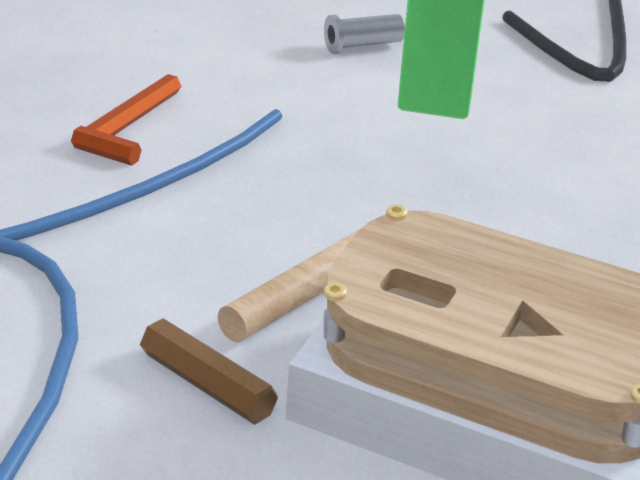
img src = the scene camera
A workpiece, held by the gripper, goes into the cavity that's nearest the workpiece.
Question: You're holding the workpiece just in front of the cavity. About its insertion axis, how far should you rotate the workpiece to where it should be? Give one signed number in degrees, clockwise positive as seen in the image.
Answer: +15°

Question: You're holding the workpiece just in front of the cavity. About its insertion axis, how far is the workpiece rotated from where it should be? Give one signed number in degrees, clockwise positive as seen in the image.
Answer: -15°

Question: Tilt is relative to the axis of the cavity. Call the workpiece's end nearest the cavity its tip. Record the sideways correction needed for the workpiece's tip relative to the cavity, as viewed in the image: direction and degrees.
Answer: Right, 2°

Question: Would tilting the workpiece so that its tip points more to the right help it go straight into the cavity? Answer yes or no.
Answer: yes

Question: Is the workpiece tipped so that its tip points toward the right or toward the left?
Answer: Its tip points toward the left.

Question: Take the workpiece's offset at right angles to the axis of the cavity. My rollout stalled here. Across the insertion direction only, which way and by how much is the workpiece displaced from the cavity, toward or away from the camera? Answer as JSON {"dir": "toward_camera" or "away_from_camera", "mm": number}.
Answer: {"dir": "toward_camera", "mm": 5.4}

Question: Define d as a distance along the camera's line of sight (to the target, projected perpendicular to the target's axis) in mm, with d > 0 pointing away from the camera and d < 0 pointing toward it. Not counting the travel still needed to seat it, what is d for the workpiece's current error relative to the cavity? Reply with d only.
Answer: -5.4

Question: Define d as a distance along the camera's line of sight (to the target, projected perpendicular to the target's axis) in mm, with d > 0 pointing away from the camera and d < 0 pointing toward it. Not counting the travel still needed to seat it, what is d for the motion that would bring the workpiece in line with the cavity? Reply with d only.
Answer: 5.4
